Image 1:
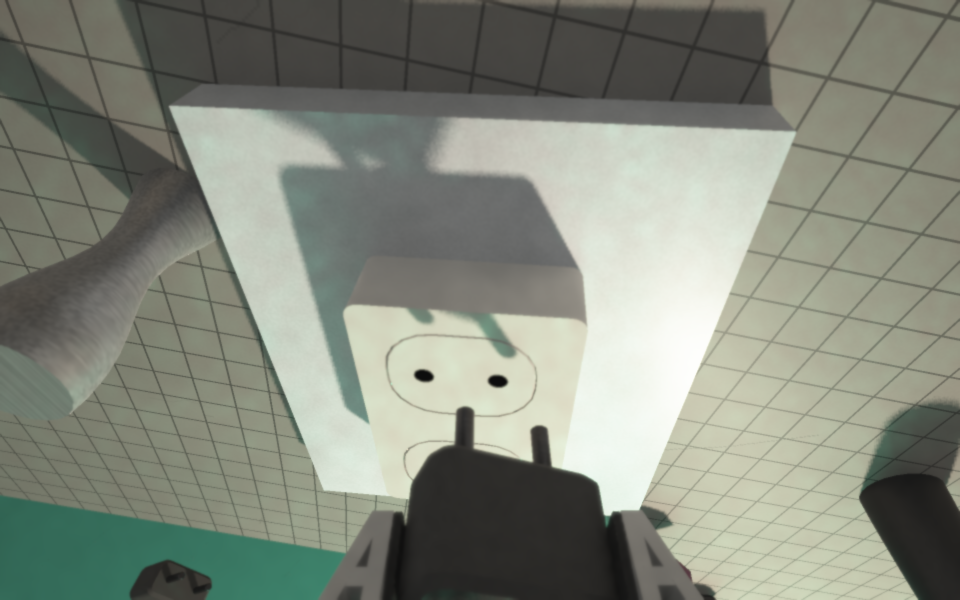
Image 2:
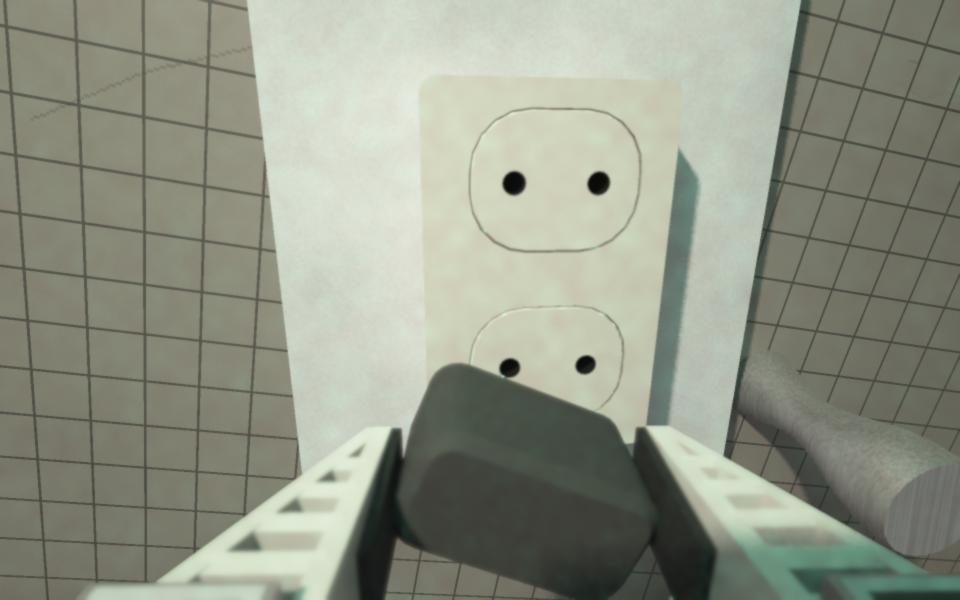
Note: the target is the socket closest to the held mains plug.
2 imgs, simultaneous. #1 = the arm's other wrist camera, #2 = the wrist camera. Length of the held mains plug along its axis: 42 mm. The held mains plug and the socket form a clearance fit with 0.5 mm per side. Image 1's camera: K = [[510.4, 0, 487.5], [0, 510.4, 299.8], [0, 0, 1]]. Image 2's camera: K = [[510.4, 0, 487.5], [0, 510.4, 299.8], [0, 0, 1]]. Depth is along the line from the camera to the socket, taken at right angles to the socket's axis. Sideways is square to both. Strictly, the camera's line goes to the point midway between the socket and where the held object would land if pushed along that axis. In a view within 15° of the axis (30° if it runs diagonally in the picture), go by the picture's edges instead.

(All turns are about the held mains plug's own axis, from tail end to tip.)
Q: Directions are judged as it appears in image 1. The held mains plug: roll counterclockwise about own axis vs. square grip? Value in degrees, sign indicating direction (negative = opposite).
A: -22
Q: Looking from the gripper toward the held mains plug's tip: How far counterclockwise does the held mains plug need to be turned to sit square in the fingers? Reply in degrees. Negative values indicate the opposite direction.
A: 22
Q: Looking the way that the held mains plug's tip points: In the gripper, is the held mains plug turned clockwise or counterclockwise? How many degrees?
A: Clockwise, 22 degrees
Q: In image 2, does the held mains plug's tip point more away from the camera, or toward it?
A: Away
